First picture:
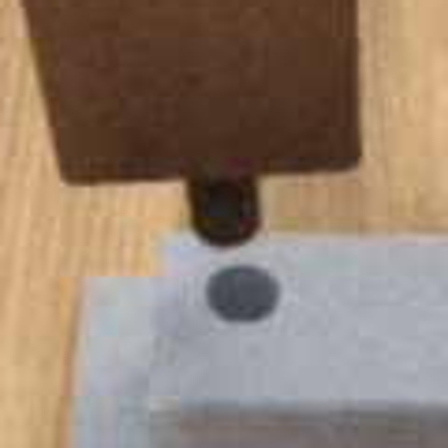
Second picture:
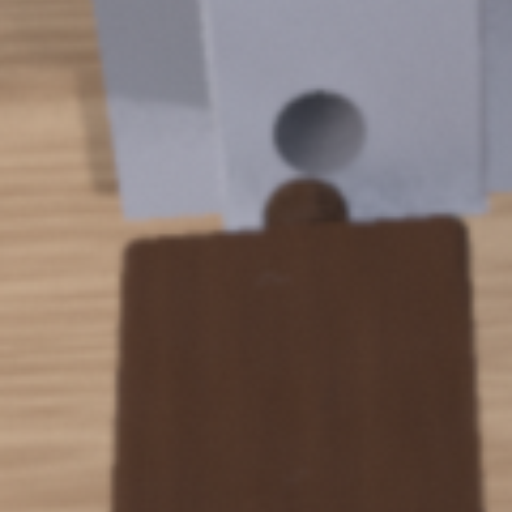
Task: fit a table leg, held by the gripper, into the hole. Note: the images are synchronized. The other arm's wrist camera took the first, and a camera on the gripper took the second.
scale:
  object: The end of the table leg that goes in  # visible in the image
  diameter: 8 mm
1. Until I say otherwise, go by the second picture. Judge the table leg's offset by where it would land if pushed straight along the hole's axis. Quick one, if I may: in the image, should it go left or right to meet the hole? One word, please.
right
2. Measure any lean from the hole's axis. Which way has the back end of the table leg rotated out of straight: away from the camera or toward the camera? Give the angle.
Away from the camera, 4°
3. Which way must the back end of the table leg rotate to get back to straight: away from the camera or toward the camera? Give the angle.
Toward the camera, 4°
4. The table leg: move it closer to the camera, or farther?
Closer
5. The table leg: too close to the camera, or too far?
Too far
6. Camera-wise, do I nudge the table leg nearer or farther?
nearer
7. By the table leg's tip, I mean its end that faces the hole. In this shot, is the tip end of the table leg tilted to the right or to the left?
It's tilted to the right.
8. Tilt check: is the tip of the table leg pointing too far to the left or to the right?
right
